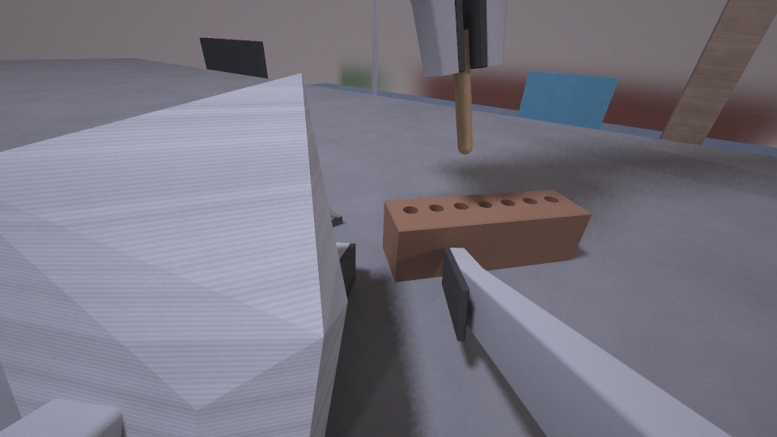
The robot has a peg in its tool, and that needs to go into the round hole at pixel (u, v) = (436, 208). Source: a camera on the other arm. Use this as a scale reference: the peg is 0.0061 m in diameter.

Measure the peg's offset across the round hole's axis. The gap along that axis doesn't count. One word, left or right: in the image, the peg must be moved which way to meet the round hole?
left
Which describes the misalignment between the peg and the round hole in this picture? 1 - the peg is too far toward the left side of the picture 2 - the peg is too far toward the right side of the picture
2
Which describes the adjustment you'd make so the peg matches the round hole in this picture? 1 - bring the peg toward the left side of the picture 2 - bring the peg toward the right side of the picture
1
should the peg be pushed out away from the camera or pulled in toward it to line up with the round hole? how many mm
pulled in toward the camera, 4.8 mm
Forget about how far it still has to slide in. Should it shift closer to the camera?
Yes
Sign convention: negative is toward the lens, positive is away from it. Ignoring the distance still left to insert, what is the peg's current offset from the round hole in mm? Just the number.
4.8
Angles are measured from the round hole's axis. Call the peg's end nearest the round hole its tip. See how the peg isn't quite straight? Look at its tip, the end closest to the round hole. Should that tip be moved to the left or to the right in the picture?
Left
